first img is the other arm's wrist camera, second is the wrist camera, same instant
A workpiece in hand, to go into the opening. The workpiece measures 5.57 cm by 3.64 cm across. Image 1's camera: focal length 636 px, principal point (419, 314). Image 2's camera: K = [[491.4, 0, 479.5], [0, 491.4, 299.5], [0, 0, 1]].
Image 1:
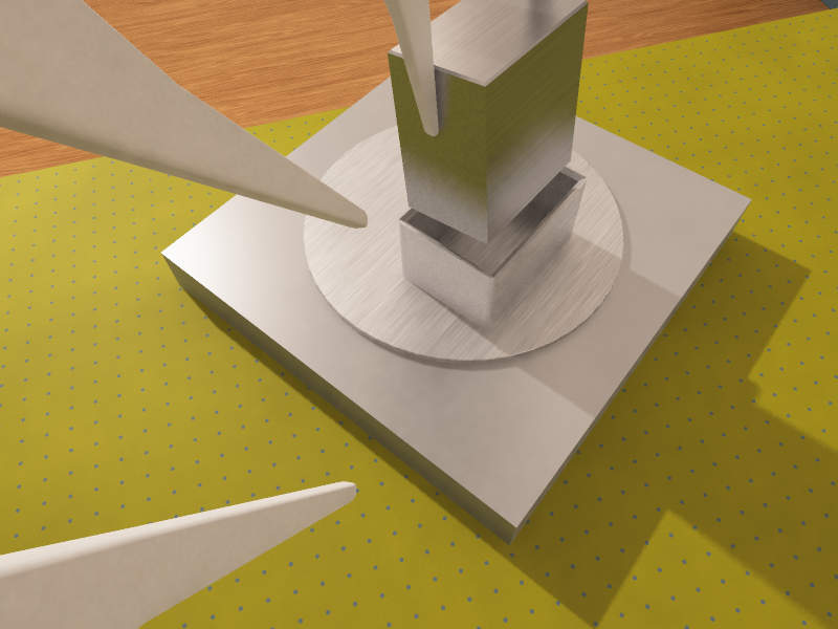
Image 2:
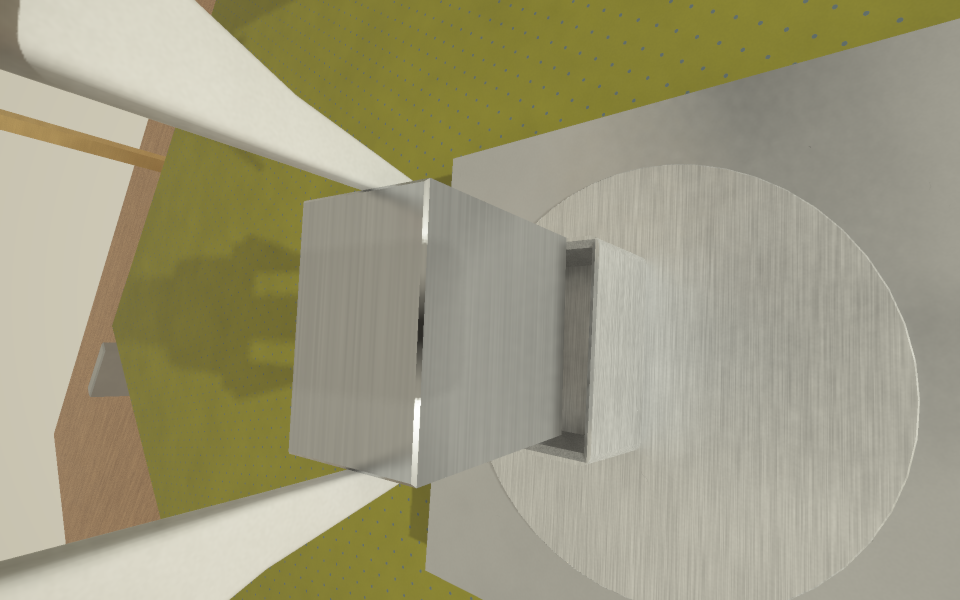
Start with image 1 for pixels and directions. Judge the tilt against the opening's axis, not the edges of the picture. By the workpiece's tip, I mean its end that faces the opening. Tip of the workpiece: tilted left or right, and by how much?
Right by 5°

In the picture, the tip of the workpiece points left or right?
right

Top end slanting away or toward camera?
away

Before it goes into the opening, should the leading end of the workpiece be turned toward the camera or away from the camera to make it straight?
away

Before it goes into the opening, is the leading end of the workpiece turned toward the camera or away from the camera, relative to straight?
toward

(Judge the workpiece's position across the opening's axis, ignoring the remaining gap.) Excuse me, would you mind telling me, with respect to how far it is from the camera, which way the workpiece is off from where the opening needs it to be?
Too near the camera

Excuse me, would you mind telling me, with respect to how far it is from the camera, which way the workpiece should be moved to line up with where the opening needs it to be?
Farther from the camera

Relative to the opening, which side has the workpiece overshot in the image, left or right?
Left

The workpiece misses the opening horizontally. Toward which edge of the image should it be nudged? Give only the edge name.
right
